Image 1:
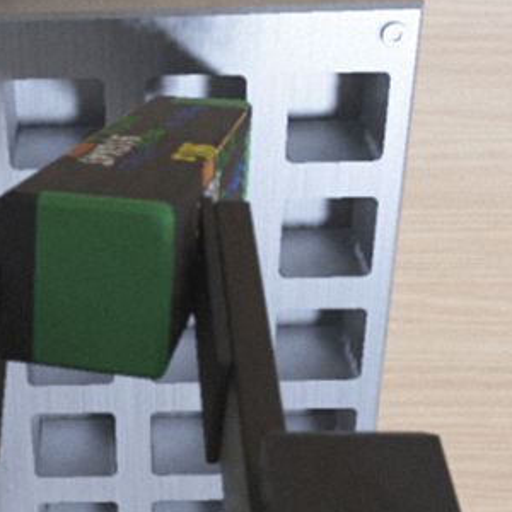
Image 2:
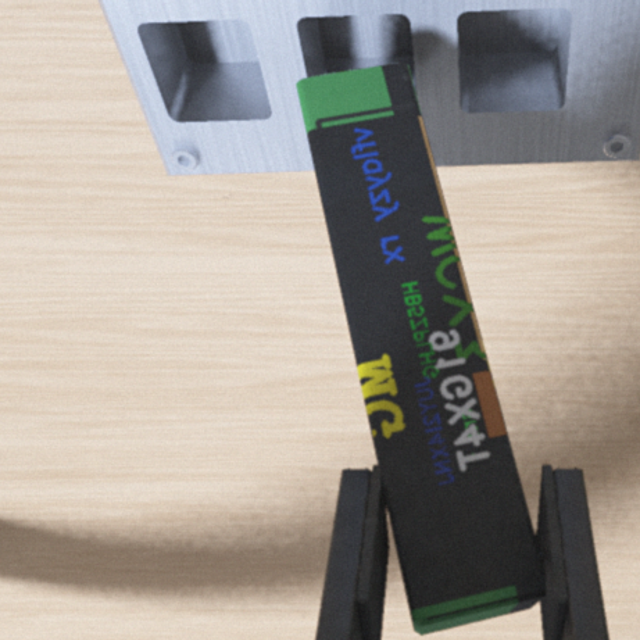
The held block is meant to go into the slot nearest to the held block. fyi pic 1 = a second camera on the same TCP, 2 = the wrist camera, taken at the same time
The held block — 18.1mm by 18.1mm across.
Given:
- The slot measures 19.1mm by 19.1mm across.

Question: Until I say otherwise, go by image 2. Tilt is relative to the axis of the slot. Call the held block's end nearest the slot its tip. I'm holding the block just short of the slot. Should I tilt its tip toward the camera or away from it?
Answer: Away from the camera.
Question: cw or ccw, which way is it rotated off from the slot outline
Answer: cw
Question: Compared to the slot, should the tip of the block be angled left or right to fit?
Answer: Right.
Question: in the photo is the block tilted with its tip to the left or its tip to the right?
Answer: left
